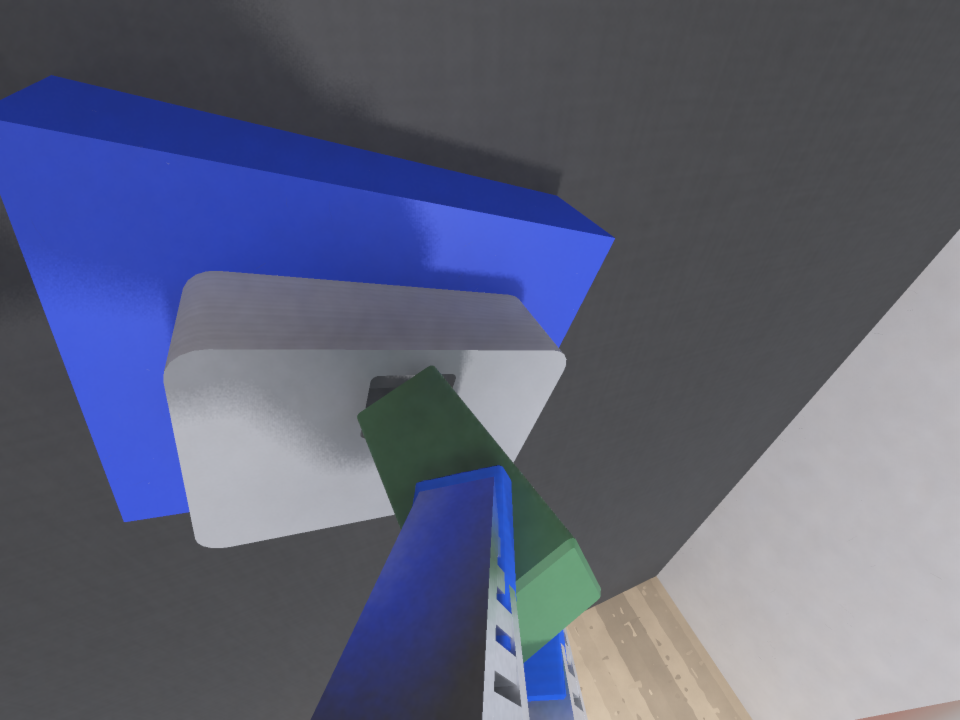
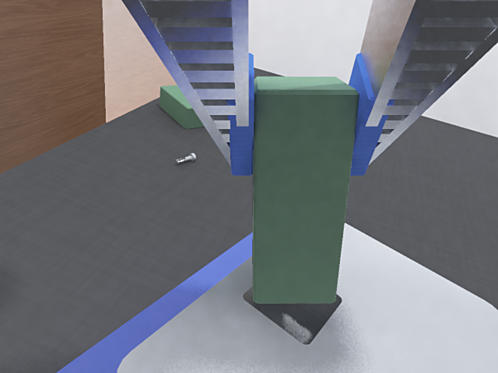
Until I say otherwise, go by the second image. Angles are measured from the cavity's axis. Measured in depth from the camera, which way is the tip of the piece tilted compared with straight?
Toward the camera
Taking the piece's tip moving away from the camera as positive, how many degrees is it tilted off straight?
-5°
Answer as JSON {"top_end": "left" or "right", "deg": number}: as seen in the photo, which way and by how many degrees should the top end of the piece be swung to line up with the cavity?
{"top_end": "right", "deg": 13}
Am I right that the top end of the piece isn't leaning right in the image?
Yes
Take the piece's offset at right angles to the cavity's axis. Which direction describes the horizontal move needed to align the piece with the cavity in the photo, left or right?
Right
